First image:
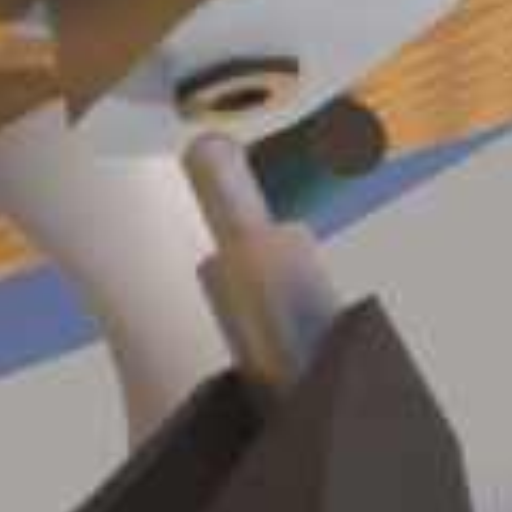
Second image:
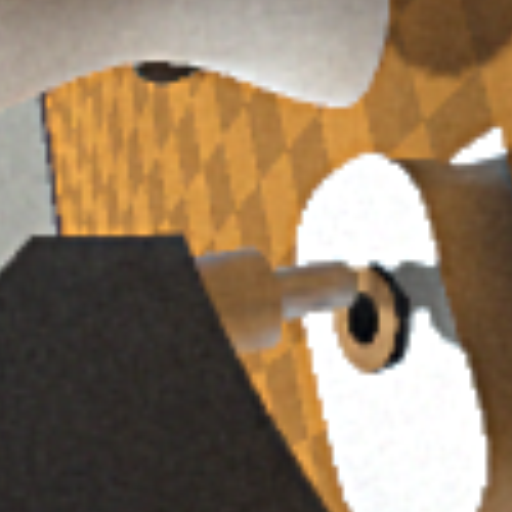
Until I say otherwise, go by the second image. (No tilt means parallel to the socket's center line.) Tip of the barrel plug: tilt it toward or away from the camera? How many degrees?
Away, 4°
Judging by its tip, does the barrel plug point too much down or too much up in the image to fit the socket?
up
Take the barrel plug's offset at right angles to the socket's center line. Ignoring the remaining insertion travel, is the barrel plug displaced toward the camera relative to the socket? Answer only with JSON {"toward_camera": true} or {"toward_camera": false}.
{"toward_camera": true}
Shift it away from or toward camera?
Away
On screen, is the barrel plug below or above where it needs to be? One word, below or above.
above
